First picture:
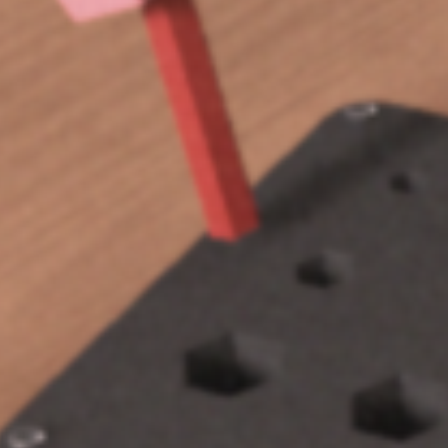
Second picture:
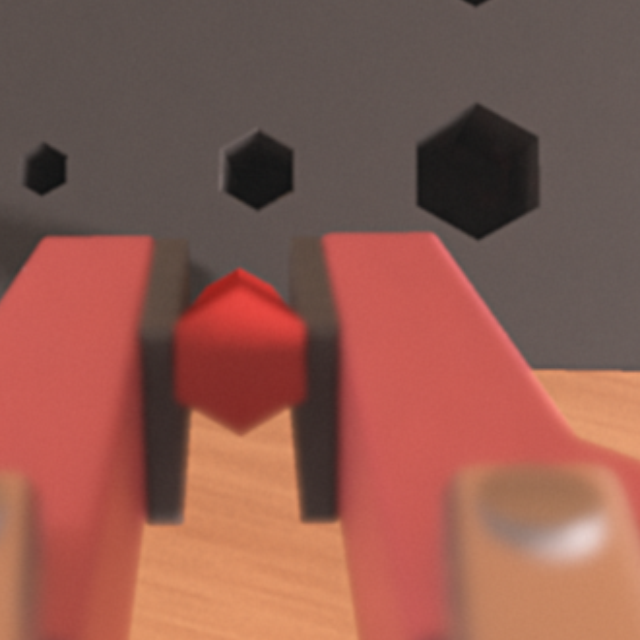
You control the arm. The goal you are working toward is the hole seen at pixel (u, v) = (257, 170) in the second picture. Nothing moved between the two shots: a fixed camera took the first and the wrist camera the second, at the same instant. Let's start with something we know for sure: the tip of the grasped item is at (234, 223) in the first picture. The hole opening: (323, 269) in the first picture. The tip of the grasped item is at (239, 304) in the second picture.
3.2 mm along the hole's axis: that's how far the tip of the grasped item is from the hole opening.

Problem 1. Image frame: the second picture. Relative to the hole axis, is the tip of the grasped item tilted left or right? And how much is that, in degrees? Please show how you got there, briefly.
Tip at (239, 304)
50 mm back along its center line: (239, 341)
If it were straight, that would be at (184, 262)
The difference has a component of 54.8 px right
At about 15.11 px/mm, that's 54.8 / 15.11 = 3.6 mm
Its top leans asin(3.6 / 50) = 4° that way, so its tip points left
Answer: left, 4 deg
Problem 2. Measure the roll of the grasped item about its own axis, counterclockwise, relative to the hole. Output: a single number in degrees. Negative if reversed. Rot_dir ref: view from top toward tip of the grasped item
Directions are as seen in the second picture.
1
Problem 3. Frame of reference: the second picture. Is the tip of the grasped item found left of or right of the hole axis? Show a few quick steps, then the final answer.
Tip at (239, 304), hole at (257, 170)
Gap along the axis ≈ 3.2 mm
Pushed straight in, it lands at (241, 306)
Its miss has a component of 15.8 px left
Scale that way ≈ 9.02 px/mm
Offset = 15.8 / 9.02 = 1.8 mm
Answer: left
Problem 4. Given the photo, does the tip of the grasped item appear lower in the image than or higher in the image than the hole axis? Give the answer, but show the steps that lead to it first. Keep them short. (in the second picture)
Tip at (239, 304), hole at (257, 170)
Gap along the axis ≈ 3.2 mm
Pushed straight in, it lands at (241, 306)
Its miss has a component of 136.2 px down in the image
Scale that way ≈ 8.98 px/mm
Offset = 136.2 / 8.98 = 15.2 mm
Answer: lower
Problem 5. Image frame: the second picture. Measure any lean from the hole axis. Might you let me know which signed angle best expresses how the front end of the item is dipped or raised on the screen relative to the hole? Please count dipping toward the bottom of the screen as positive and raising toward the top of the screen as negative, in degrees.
-6°
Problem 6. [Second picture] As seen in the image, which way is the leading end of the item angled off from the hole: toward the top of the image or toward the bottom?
top
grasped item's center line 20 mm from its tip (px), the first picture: (200, 109)
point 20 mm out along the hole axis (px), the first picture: (309, 152)
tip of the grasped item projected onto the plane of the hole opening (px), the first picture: (237, 241)
